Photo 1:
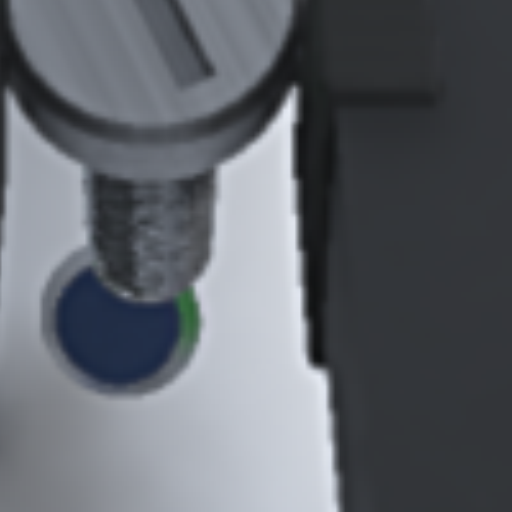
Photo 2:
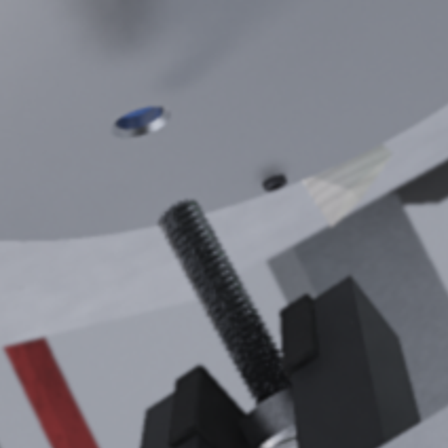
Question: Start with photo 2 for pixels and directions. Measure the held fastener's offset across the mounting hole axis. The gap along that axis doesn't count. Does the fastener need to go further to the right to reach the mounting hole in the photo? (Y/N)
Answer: N

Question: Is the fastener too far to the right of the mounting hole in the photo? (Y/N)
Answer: Y

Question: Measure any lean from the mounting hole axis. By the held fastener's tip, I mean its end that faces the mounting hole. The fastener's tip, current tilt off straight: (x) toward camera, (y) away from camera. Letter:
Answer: y

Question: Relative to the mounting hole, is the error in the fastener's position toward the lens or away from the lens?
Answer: Toward the lens

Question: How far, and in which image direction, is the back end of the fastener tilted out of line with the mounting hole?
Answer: 9° to the right

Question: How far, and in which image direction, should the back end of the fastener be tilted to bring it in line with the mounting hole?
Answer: 9° to the left

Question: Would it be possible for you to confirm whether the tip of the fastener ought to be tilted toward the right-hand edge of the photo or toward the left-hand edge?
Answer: It ought to be tilted toward the right-hand edge.
